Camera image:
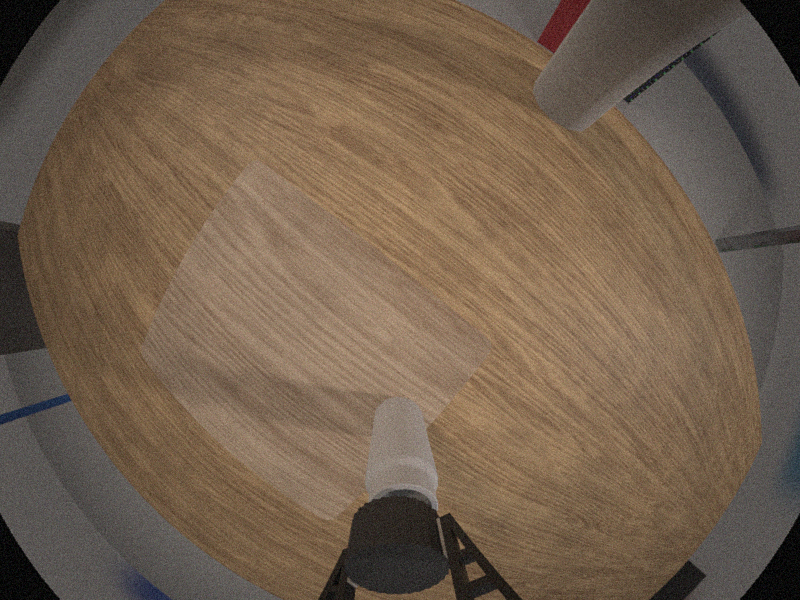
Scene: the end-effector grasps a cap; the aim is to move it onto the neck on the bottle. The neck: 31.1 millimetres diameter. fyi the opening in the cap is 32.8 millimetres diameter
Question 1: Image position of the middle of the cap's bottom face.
(396, 525)
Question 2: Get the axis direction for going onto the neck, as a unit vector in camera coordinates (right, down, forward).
[-0.02, -0.01, 1.00]
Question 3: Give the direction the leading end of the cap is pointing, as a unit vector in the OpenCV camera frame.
[-0.02, -0.01, 1.00]
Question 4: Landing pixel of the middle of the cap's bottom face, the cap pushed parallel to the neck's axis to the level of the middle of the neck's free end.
(396, 511)
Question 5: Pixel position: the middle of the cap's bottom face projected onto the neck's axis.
(403, 524)
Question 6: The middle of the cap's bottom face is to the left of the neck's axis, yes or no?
yes
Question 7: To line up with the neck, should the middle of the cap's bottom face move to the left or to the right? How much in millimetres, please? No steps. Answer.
right, 3.1 mm
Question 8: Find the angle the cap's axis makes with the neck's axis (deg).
0 degrees
